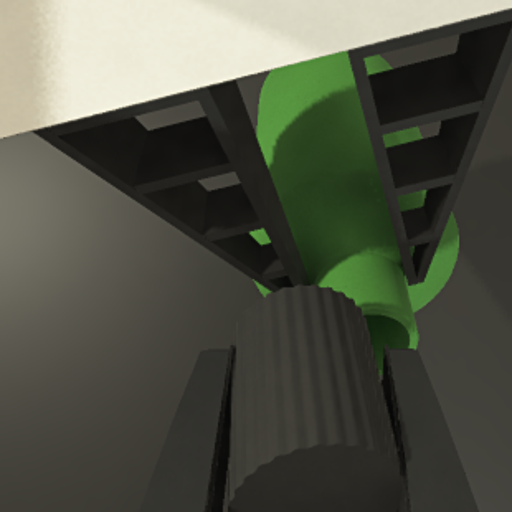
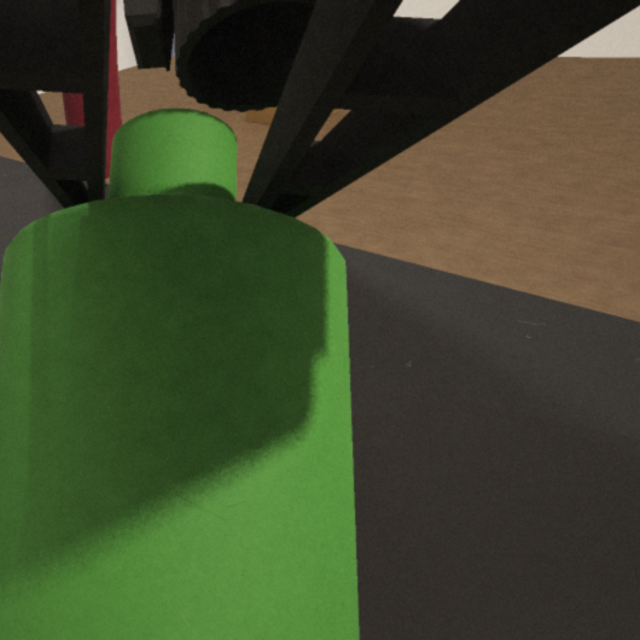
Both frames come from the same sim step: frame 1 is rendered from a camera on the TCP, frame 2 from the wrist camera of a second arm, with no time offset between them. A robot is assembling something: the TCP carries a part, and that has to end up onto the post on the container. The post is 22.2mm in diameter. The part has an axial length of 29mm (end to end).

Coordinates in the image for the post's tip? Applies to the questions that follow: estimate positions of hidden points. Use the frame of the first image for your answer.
(368, 344)
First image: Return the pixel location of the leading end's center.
(300, 336)
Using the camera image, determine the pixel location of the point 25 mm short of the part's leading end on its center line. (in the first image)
(315, 477)
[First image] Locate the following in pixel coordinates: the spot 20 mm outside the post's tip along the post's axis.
(383, 444)
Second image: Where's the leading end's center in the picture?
(261, 60)
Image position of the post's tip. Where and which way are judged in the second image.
(173, 145)
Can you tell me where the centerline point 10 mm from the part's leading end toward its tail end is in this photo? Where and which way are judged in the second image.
(257, 5)
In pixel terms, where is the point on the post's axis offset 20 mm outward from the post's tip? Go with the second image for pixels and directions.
(178, 51)
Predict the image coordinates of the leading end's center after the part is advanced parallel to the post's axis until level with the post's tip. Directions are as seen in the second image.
(261, 94)
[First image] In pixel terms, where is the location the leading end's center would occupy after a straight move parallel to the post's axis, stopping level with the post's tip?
(299, 309)
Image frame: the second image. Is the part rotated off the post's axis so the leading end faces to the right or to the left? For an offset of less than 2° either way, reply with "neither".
right
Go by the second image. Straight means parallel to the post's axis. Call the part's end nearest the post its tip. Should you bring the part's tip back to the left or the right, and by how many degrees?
The left, 3.9°
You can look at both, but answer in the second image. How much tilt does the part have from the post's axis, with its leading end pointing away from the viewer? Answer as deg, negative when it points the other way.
1.8
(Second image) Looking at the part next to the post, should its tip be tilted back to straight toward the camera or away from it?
Its tip should be tilted back toward the camera.
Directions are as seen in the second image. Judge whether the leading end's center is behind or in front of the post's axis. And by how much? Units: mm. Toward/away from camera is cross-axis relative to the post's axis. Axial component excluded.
in front, 12.6 mm
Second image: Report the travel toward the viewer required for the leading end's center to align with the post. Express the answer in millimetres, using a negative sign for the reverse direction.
-12.6
